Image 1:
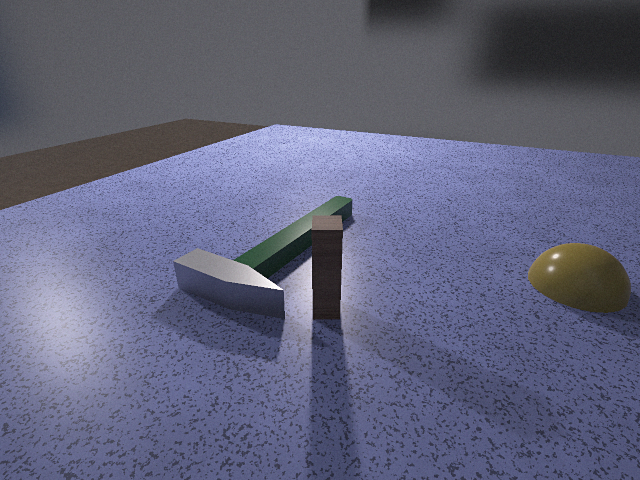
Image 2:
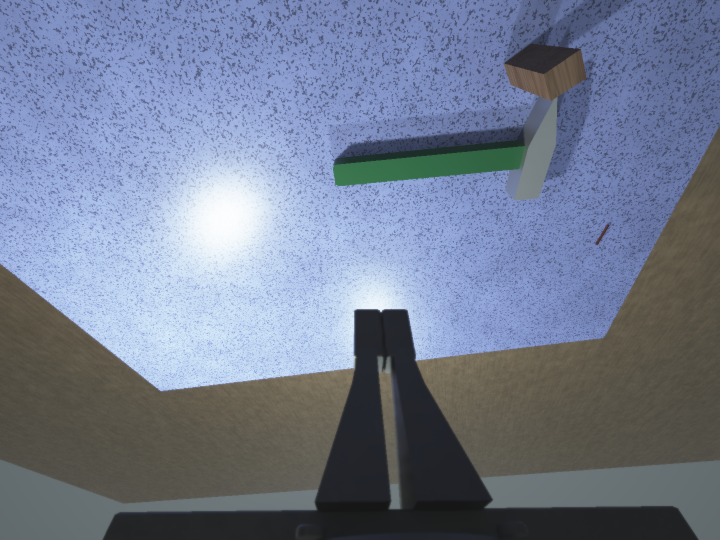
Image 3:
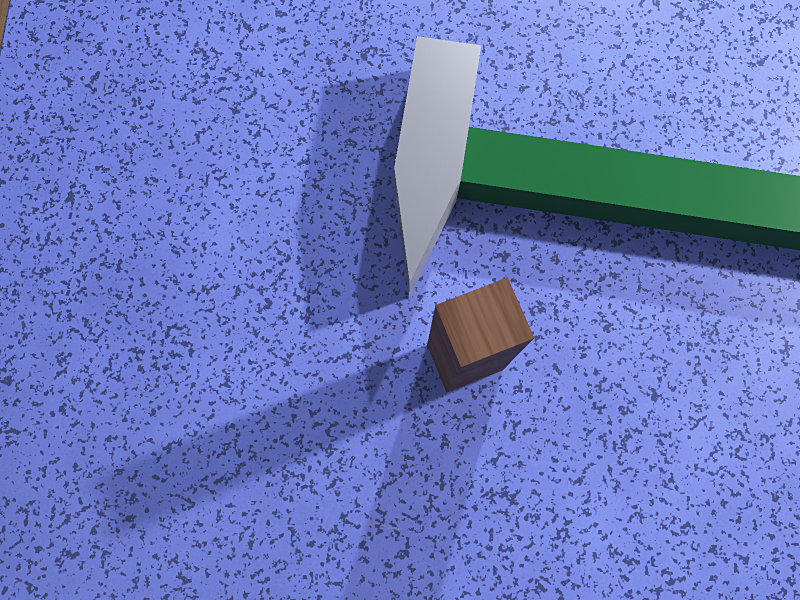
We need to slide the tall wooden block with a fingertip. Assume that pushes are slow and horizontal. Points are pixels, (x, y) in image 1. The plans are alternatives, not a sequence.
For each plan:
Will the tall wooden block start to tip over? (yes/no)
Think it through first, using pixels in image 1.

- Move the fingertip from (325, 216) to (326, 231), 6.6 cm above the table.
Center of mass: (326, 268)
The push is 6.6 cm up, and the edge of the base is 1.2 cm past the center of mass.
Tipping takes table friction over about 0.2, and most tables have more.
Answer: yes

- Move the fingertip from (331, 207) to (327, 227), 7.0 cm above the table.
Center of mass: (326, 268)
The push is 7.0 cm up, and the edge of the base is 1.2 cm past the center of mass.
Tipping takes table friction over about 0.2, and most tables have more.
Answer: yes
